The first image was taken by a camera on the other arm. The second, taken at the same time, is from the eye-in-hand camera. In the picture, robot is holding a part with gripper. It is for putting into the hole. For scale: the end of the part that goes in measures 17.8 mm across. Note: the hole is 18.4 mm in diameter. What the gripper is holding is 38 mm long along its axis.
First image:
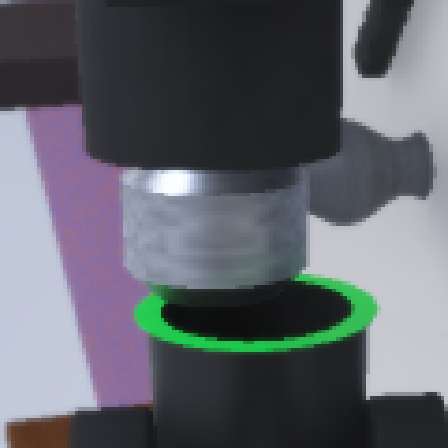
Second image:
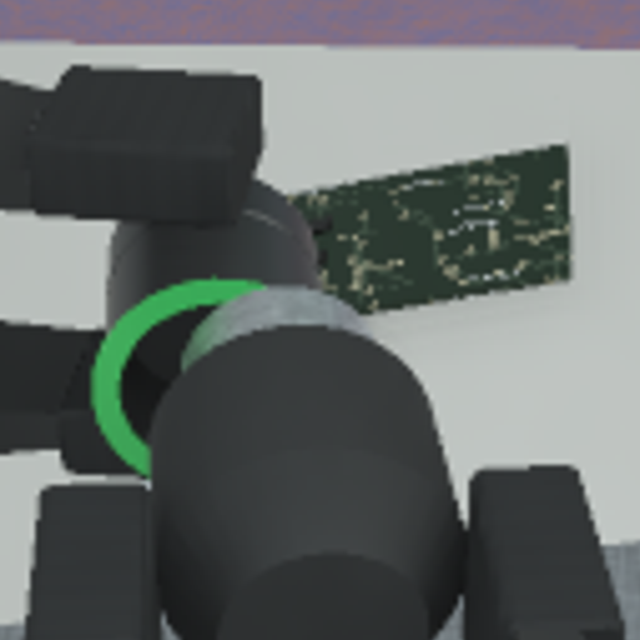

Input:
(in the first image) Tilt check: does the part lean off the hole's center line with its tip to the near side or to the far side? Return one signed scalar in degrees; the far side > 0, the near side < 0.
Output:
-2
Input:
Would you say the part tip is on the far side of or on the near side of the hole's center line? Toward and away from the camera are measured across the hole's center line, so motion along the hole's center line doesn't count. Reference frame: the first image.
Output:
Far side
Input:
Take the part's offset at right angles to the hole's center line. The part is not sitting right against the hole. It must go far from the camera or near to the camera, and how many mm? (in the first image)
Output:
Near to the camera, by 5 mm.
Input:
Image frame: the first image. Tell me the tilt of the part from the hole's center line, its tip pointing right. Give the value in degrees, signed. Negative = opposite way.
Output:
-1
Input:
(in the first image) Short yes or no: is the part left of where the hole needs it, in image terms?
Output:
Yes
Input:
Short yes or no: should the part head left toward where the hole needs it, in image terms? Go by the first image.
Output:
No
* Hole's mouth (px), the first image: [256, 308]
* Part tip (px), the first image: [217, 289]
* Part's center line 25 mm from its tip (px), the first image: [210, 24]
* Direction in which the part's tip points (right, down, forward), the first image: [0.00, 0.90, 0.43]
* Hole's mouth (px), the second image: [220, 391]
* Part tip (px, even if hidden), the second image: [278, 357]
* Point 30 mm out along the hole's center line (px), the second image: [233, 598]
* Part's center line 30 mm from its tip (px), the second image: [312, 567]
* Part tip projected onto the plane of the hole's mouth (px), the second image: [278, 355]
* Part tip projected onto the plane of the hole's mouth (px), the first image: [218, 293]
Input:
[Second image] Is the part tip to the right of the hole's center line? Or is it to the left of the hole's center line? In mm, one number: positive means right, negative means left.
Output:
5
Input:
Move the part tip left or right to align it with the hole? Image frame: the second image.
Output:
Left
